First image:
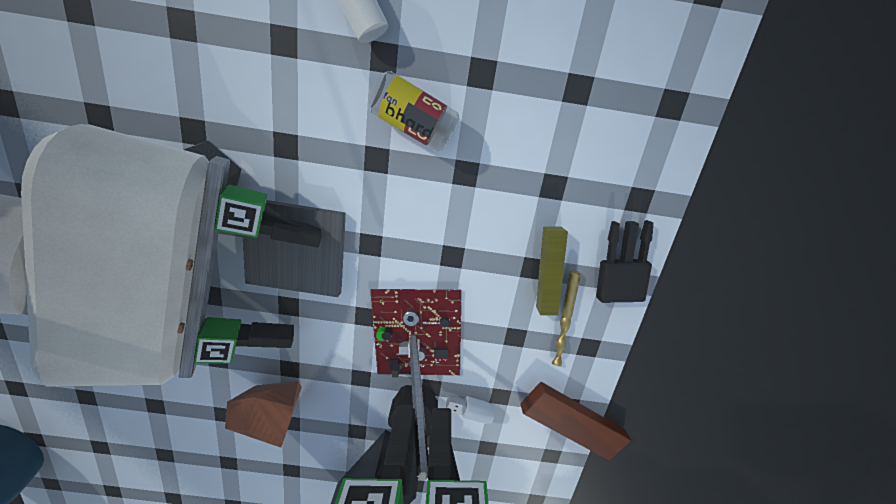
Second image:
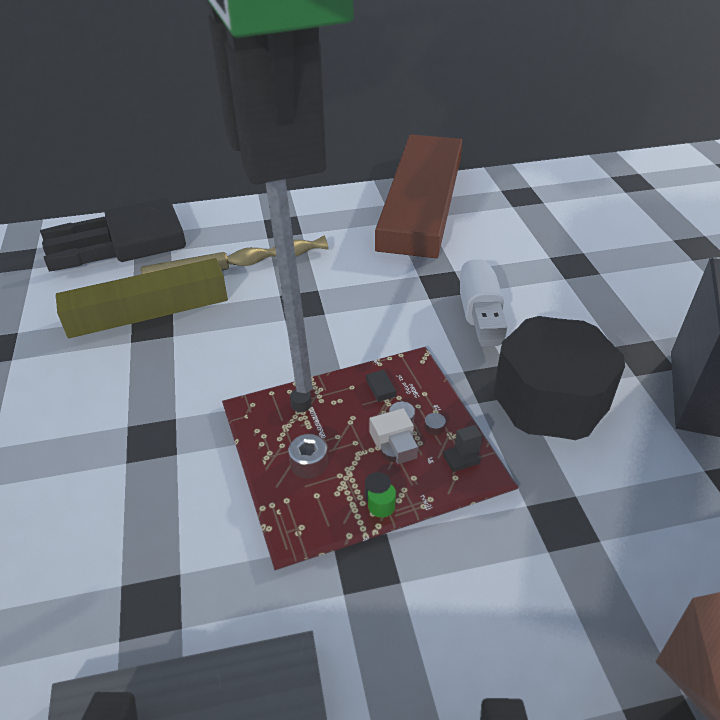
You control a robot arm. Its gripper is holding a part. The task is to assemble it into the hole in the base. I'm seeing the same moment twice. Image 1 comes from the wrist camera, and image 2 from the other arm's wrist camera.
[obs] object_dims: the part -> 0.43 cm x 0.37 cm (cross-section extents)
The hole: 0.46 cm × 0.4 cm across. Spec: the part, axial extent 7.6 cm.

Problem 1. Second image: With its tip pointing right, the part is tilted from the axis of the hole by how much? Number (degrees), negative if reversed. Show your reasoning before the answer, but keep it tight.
Tip at [304, 388]
30 mm back along its center line: [288, 272]
If it were straight, that would be at [294, 284]
The difference has a component of 5.0 px left
At about 4.95 px/mm, that's 5.0 / 4.95 = 1.0 mm
Its tail end leans asin(1.0 / 30) = 2° that way, so its tip points right
Answer: +2
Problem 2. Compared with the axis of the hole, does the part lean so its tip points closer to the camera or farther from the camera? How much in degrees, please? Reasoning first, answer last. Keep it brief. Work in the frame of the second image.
If it were straight, the part would be seen about 44° from end-on
It's seen about 54° from end-on
Its tail end leans 54 - 44 = 10° farther from the camera, so its tip points closer to the camera
Answer: 10° closer
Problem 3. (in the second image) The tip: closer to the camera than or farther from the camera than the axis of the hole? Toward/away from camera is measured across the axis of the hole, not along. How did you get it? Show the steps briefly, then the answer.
The second image: tip at [304, 388], hole at [307, 447]
The first image: tip at [413, 338], hole at [410, 319]
Let g be the gap along the axis, d the offset away from the second image's camera, and s the offset to the right in the second image
s ≈ 0.6 mm
In the second image it looks 13.5 mm out along the axis: 0.64 g + 0.77 d = 13.5
In the first image it looks 3.7 mm across the axis (right is positive): 1.0 d + 0.02 s = 3.7
Solving: g = 16.7 mm, d = 3.7 mm
Answer: Farther
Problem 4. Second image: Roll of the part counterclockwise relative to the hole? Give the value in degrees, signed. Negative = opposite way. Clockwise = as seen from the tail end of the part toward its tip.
-9
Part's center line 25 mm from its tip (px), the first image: [415, 369]
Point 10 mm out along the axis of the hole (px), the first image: [408, 328]
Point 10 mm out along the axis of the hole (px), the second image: [304, 420]
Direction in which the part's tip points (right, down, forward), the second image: [0.06, 0.82, 0.57]
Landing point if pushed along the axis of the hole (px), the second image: [308, 435]
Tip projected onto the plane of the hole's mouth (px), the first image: [416, 321]
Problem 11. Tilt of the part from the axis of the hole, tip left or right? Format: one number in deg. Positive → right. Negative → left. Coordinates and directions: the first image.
-9
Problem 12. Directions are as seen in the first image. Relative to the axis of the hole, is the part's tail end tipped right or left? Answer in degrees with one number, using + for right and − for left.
+9
